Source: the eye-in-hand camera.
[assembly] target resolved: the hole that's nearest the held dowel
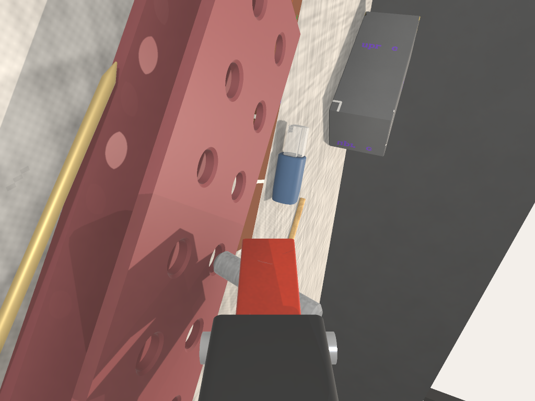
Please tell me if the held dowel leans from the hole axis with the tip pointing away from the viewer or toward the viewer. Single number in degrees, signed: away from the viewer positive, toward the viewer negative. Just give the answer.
9

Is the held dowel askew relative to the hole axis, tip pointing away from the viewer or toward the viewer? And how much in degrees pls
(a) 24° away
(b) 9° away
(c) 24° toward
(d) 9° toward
b

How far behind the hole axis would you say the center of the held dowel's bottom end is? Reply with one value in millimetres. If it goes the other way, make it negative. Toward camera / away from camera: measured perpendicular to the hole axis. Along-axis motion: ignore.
0

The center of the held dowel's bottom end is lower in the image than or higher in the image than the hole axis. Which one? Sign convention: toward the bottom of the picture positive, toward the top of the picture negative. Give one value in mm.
0

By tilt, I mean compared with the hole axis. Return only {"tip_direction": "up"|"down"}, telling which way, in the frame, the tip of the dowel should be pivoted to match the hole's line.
{"tip_direction": "down"}

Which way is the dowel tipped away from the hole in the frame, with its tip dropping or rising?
rising
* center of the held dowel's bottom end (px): (219, 260)
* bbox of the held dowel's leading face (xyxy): [213, 253, 224, 267]
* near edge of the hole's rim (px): (212, 257)
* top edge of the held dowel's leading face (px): (223, 253)
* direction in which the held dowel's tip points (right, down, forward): [-0.80, -0.37, 0.47]
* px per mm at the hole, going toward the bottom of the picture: 3.8
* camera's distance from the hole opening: 10.0 cm

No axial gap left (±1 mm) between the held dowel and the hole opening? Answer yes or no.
yes
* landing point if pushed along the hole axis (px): (216, 259)
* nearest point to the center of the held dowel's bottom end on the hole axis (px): (219, 260)
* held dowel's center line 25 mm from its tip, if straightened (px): (307, 289)
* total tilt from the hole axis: 14°
